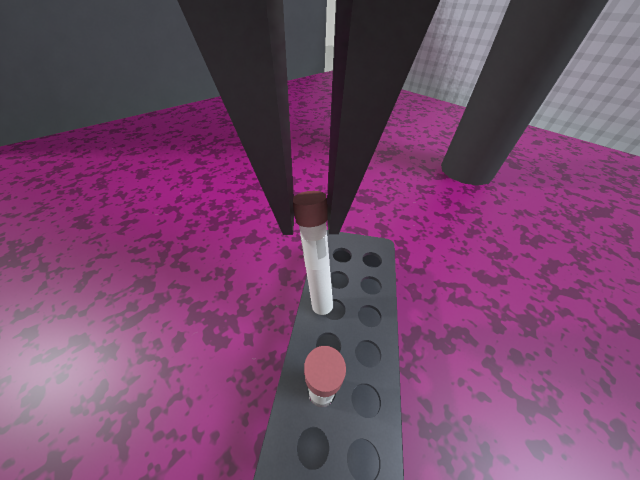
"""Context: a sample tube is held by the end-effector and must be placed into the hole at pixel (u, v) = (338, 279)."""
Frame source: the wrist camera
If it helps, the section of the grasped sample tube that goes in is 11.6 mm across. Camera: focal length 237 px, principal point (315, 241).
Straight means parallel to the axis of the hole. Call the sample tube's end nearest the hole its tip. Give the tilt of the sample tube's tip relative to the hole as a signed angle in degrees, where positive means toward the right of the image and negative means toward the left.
+8°
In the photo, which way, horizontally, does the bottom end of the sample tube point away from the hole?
Right
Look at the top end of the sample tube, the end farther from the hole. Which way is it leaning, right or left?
Left
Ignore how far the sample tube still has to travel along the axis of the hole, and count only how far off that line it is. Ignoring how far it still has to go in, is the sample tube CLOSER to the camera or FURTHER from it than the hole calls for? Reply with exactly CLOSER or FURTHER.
CLOSER
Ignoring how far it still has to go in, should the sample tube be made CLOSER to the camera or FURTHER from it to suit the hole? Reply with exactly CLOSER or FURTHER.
FURTHER
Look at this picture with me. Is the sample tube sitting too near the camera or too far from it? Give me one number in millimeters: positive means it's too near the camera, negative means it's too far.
+20 mm
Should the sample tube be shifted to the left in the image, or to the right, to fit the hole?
It should be shifted to the right.
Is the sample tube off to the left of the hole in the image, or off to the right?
It's off to the left.
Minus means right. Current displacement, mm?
7 mm
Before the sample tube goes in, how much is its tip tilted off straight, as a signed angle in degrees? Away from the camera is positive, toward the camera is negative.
-13°
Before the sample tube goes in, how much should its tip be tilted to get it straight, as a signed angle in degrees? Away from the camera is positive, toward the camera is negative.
+13°
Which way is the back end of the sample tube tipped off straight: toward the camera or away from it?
The back end is tipped away from the camera.
